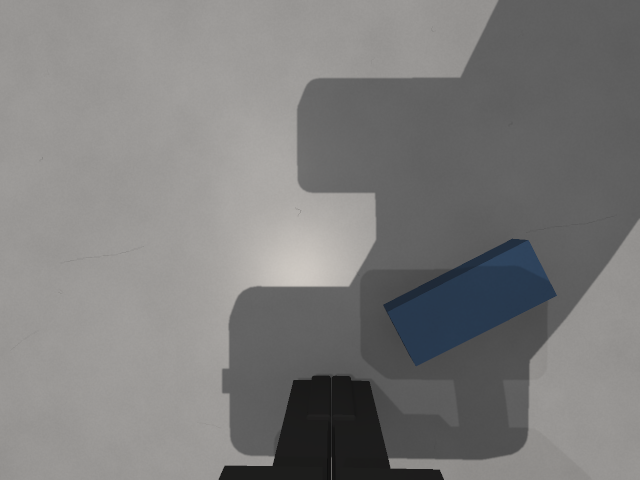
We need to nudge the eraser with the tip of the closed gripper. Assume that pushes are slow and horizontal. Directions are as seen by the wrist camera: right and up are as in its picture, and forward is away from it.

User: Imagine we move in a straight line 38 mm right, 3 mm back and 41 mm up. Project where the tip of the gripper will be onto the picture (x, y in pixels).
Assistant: [431, 305]

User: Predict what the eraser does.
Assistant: It slides, and turns clockwise by about 15° (seen from above).

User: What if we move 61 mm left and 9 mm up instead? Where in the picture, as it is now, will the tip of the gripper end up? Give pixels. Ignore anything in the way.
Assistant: [175, 386]
